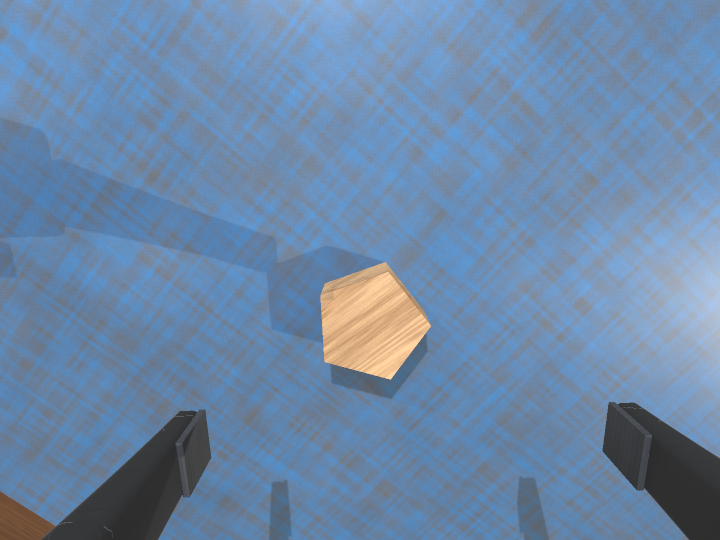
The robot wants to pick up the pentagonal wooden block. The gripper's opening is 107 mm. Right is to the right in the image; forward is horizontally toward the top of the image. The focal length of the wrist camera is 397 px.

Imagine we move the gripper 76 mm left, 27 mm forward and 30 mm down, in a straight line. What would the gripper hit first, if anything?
Nothing

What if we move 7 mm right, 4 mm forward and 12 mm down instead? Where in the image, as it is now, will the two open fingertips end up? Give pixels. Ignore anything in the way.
[248, 396] and [606, 389]

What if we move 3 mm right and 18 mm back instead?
[225, 490] and [607, 484]

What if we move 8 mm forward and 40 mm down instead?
[248, 344] and [542, 338]

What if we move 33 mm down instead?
[243, 375] and [549, 369]
